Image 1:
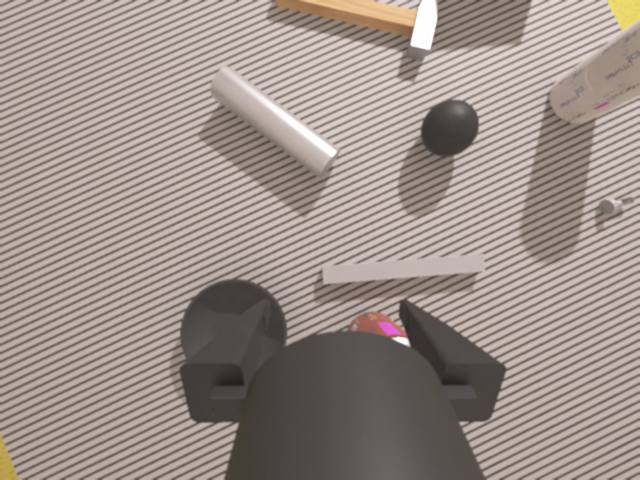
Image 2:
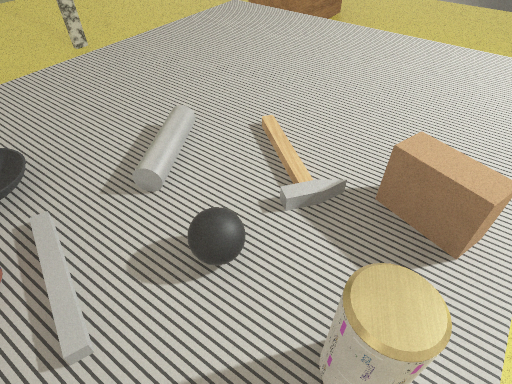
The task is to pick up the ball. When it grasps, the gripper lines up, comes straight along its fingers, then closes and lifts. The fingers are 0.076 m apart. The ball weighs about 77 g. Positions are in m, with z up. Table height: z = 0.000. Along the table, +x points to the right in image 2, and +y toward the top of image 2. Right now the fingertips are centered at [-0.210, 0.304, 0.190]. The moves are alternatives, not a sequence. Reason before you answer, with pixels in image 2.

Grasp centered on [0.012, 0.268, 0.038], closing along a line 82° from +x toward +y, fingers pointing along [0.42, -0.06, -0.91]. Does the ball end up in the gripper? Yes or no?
Open fingertips: [205, 259] and [221, 204]
Their height above the table: 0.038 m
Way in: clear.
The fingers overlap it by 0.024 m from their tips.
Width at the pads: 0.060 m
Once gripped, the pads press on it about 10° from head-on.
Weight: about 77 g
Center of mass: [216, 235]
The pads can hold that.
Answer: Yes

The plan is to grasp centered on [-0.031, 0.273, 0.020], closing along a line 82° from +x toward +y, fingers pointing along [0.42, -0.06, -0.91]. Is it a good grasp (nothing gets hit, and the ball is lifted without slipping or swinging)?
Open fingertips: [166, 265] and [187, 212]
Their height above the table: 0.020 m
Way in: clear.
Between the pads: nothing. They close 0.011 m to the side of it.
Answer: No

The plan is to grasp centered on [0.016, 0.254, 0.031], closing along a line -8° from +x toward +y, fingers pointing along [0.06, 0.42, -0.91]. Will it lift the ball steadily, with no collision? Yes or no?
Open fingertips: [182, 240] and [252, 248]
Their height above the table: 0.031 m
Way in: clear.
The fingers overlap it by 0.026 m from their tips.
Width at the pads: 0.060 m
Once gripped, the pads press on it about 20° from head-on.
Weight: about 77 g
Center of mass: [216, 235]
The pads can hold that.
Answer: Yes
